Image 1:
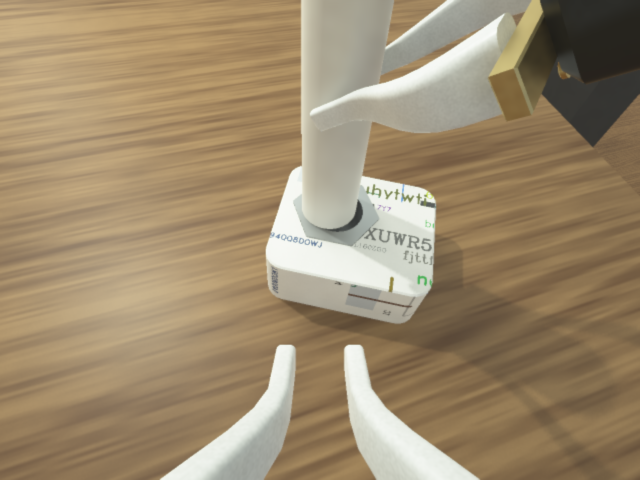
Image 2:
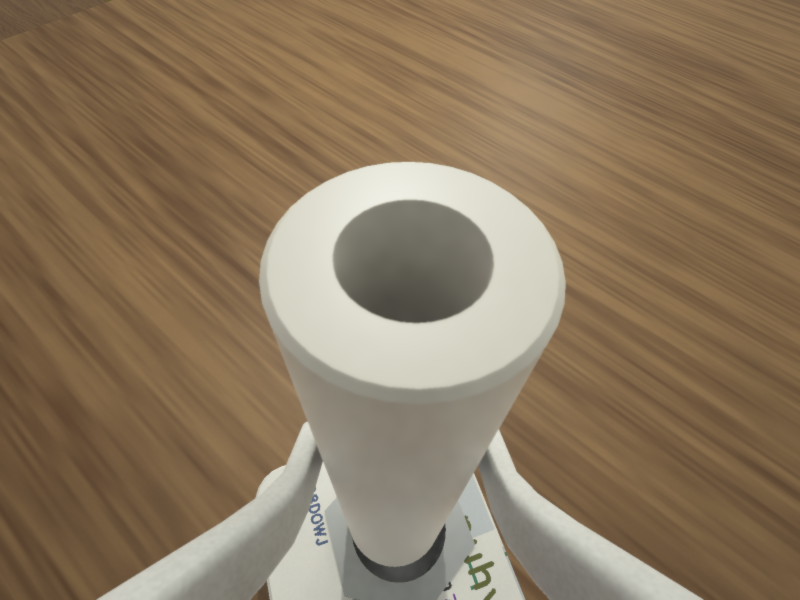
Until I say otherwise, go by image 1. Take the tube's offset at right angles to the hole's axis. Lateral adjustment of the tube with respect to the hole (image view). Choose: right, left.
Right
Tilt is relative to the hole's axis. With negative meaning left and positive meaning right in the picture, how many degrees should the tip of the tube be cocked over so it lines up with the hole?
-2°
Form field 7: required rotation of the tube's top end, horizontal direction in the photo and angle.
Right, 2°
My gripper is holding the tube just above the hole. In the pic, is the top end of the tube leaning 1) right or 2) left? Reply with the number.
2
